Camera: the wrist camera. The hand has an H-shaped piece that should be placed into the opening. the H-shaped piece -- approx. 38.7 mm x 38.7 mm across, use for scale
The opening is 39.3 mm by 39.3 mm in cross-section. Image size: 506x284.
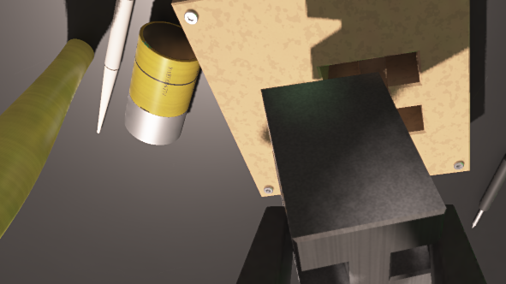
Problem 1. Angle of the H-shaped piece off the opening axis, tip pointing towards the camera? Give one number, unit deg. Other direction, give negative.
0

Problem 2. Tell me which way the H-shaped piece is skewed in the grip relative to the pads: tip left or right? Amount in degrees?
14 degrees left

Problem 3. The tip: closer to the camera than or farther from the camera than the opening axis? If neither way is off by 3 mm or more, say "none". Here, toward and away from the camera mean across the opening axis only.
Closer

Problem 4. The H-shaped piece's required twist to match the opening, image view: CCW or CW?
CCW

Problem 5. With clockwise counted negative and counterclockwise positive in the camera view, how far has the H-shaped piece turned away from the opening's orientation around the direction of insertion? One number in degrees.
-9°

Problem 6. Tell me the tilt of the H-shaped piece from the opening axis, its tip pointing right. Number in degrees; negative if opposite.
-14

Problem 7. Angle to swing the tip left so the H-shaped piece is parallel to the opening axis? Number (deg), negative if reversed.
-14

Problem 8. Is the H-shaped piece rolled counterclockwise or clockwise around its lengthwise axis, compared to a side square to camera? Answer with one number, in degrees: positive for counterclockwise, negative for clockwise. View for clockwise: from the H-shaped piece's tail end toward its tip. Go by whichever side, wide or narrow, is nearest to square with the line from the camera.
-11

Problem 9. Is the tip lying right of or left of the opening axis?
Left

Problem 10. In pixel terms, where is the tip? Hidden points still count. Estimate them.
[324, 126]

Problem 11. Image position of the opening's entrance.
[375, 101]

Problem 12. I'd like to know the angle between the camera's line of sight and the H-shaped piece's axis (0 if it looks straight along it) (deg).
39

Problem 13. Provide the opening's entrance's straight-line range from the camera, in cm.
21.7 cm

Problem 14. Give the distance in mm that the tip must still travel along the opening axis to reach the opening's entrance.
37 mm

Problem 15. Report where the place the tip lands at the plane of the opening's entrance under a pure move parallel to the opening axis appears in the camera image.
[327, 69]

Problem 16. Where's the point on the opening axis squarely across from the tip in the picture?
[377, 159]

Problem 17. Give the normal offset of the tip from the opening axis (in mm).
25
